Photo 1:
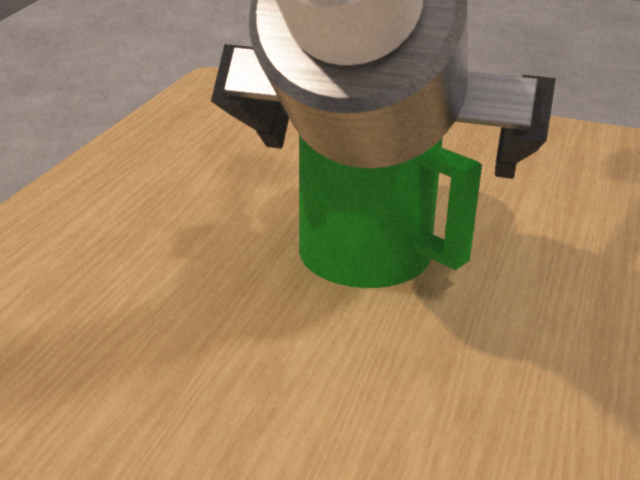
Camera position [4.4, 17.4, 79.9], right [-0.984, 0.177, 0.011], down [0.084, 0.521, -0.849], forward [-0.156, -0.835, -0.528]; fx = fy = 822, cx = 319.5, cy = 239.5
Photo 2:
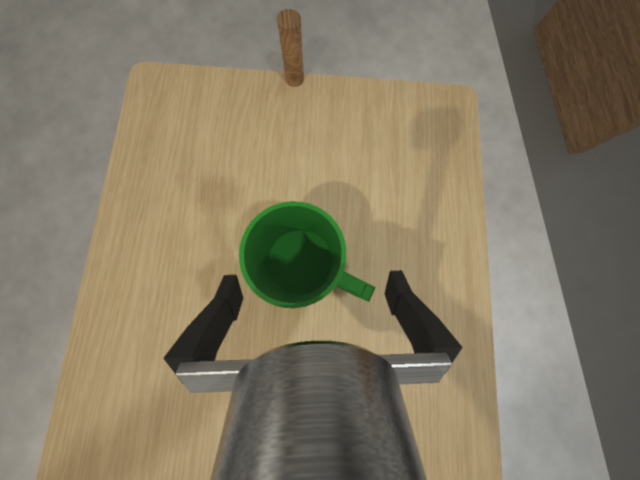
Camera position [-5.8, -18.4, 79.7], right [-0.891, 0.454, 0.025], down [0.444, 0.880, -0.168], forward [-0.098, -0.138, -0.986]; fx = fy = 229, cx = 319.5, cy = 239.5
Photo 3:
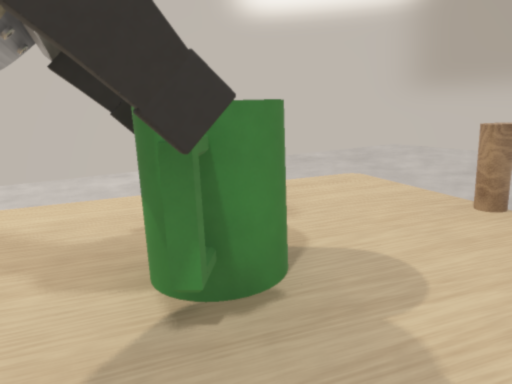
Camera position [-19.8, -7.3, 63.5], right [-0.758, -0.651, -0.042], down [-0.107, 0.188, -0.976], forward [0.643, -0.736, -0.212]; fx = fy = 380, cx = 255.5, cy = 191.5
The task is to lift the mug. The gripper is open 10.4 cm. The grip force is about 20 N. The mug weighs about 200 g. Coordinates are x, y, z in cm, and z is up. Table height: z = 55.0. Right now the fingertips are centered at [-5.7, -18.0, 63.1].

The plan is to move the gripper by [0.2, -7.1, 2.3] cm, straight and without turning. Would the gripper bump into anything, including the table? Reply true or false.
false

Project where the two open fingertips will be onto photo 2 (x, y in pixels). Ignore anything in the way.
[183, 189] and [342, 187]
